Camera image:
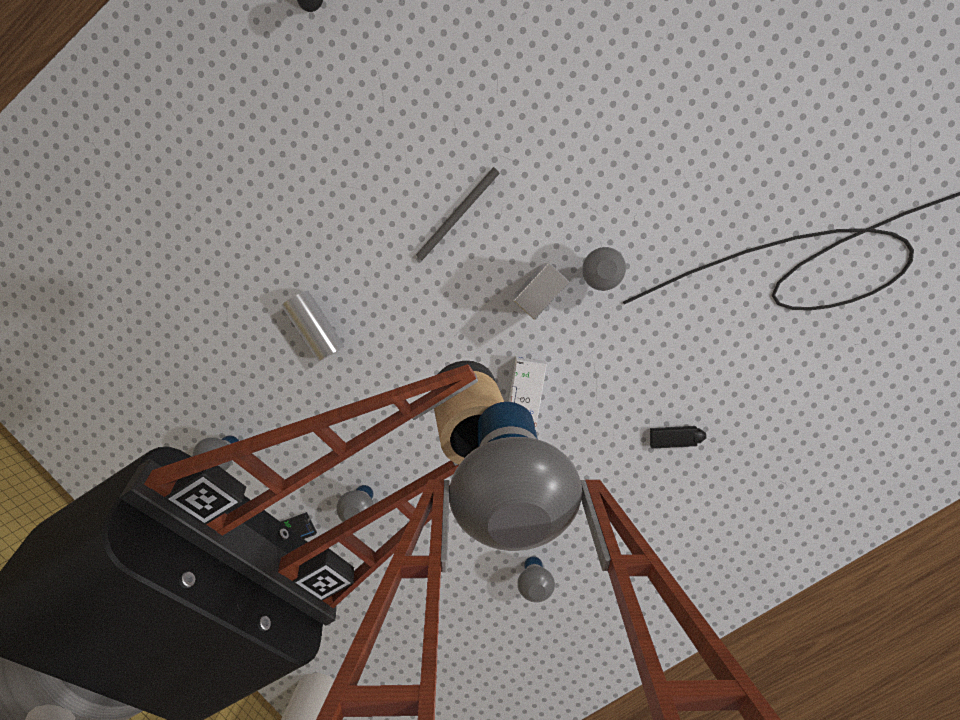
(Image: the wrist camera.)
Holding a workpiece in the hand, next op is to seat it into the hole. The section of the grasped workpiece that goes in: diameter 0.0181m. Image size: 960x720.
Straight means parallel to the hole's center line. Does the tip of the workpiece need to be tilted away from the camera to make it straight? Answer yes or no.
no
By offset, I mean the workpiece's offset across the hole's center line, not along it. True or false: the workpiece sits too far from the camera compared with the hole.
False
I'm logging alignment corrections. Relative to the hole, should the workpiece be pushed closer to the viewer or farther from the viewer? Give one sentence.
It should be pushed farther from the viewer.
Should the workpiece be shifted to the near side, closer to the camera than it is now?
No
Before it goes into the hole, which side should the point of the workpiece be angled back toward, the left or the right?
It should be angled back toward the left.
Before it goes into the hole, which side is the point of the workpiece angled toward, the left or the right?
It's angled toward the right.
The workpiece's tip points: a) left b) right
b
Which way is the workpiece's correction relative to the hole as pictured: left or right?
Left
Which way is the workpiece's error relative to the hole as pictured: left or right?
Right
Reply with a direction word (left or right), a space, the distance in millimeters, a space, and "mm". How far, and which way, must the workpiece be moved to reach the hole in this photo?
left 9.9 mm
